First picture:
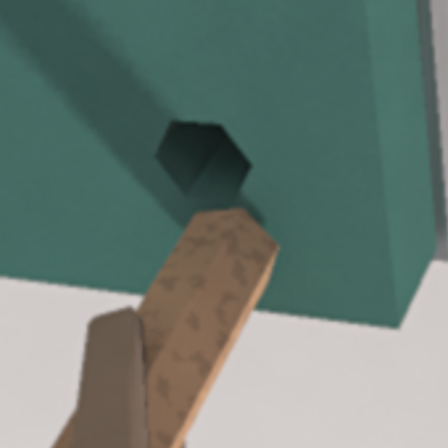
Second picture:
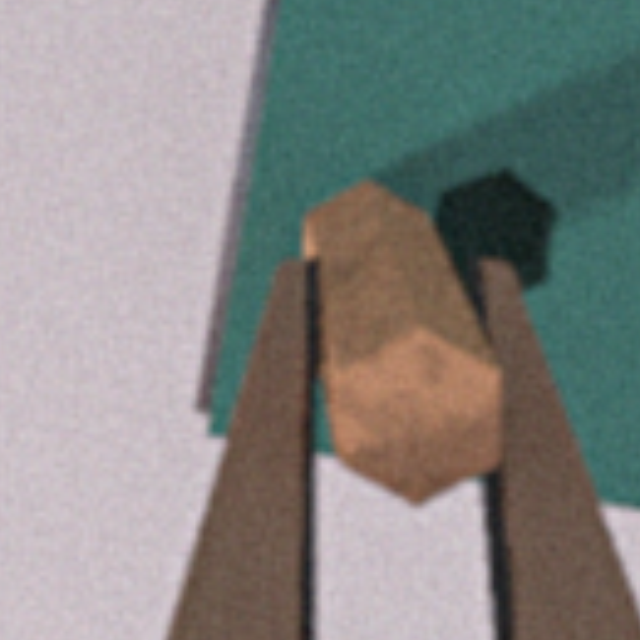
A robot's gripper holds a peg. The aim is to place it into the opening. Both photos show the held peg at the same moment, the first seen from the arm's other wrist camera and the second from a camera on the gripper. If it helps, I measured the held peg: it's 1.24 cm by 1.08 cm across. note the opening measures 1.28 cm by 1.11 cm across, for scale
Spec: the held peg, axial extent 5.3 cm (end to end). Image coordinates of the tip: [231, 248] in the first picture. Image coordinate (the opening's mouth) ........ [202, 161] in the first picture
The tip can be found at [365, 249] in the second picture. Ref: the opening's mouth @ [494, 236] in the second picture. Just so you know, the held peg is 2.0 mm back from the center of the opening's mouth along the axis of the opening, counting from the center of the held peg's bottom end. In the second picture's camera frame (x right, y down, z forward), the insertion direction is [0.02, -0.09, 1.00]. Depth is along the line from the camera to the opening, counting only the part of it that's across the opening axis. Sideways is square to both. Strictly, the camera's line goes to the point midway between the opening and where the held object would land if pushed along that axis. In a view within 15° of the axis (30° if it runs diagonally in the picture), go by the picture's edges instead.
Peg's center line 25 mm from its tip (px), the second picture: [386, 317]
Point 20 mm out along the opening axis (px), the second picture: [512, 270]
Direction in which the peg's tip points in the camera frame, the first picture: [0.39, -0.54, 0.74]
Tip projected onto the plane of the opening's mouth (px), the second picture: [364, 246]
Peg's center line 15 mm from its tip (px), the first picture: [191, 318]
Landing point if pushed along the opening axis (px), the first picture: [237, 239]
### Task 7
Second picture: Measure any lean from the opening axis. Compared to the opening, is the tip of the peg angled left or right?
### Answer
Left.
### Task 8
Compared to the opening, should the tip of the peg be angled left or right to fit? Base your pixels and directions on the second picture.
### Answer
Right.
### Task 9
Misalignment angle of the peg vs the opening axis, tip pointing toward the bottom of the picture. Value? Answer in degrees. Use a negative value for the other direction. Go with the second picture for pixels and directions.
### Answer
-4.3
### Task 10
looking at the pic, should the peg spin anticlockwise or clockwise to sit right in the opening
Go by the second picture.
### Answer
clockwise
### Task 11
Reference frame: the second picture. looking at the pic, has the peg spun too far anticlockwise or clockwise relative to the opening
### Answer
anticlockwise
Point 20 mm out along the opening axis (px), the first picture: [136, 259]
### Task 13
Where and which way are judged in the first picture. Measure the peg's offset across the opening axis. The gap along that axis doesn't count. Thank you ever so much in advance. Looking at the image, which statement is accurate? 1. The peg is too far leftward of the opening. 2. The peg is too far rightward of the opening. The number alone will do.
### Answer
2
